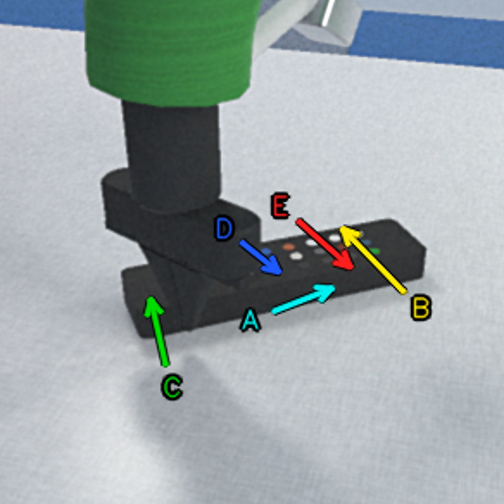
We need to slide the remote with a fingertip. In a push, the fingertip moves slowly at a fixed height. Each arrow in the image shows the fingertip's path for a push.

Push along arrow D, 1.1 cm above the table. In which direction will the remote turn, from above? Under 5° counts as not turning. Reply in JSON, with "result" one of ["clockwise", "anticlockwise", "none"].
{"result": "none"}
